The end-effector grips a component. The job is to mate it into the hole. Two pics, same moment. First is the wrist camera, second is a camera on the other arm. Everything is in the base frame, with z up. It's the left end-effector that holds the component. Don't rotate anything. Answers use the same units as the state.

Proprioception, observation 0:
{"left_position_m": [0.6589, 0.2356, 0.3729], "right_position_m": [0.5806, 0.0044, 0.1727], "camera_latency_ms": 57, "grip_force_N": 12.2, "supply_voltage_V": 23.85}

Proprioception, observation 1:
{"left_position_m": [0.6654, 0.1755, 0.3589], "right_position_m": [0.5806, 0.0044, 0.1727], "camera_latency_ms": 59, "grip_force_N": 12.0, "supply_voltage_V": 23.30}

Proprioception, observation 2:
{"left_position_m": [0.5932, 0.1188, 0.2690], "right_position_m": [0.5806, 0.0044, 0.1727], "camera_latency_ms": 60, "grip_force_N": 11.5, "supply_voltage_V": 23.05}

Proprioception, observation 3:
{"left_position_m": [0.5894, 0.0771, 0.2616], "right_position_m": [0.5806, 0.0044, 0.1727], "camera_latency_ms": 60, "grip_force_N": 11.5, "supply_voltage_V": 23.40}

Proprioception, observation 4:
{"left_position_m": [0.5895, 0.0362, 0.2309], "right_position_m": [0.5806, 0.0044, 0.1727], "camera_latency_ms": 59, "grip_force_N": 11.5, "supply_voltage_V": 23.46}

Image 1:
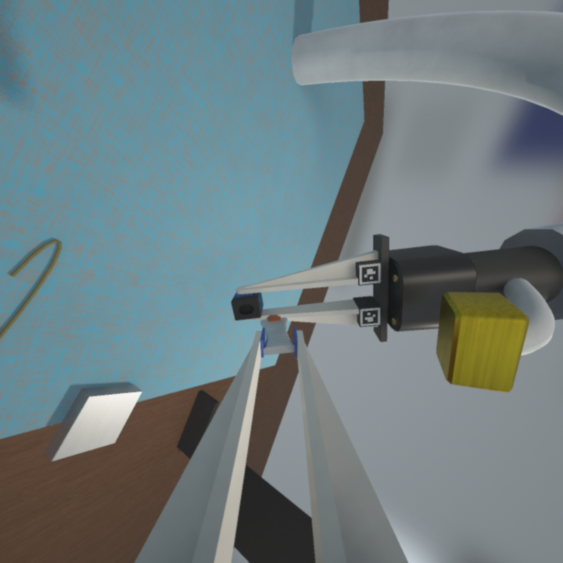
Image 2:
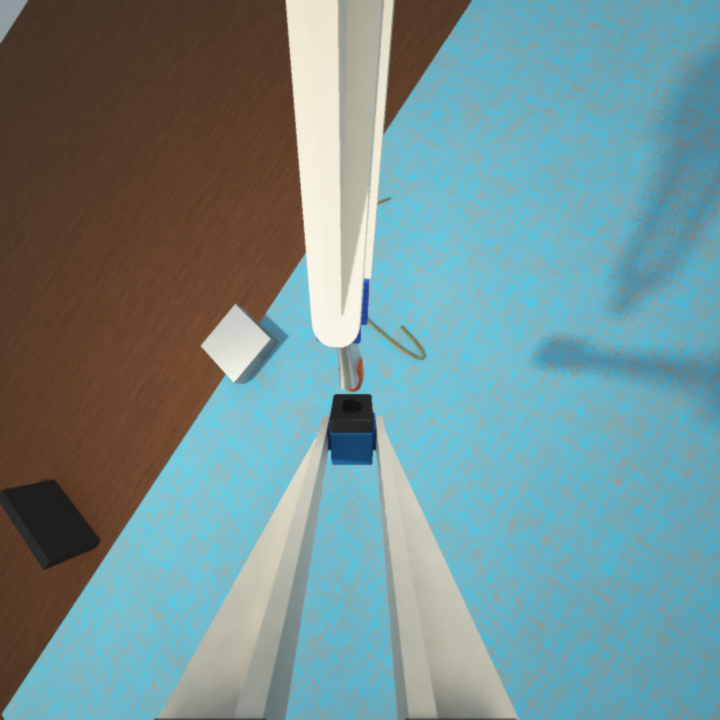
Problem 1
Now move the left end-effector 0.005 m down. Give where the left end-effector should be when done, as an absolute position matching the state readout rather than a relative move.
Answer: [0.5895, 0.0362, 0.2259]

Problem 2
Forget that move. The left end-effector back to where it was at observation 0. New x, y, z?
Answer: [0.6589, 0.2356, 0.3729]
